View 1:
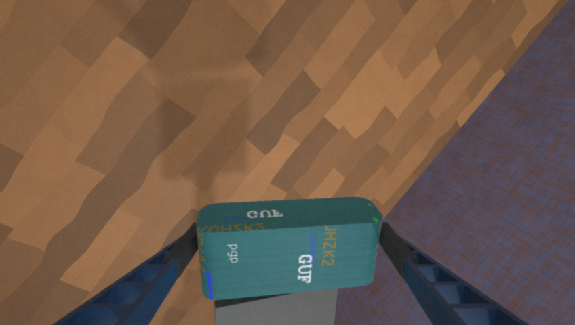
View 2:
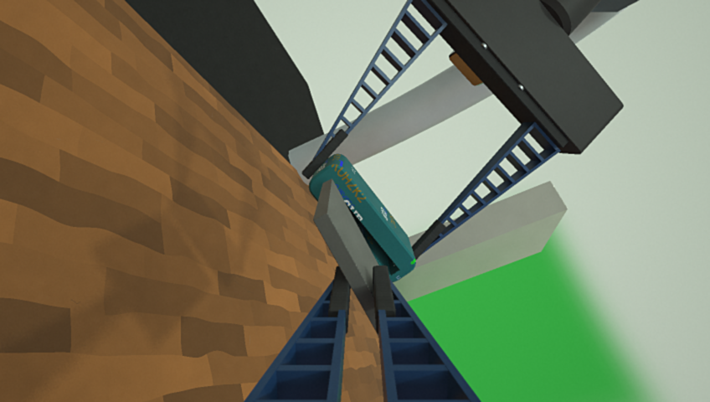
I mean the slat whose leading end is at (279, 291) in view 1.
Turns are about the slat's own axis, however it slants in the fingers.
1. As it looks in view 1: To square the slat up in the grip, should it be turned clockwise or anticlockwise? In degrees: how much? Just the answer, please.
27 degrees anticlockwise
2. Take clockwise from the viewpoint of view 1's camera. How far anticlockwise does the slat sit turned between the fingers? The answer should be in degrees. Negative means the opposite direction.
-27
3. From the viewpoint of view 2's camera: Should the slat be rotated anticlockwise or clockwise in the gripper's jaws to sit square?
Clockwise
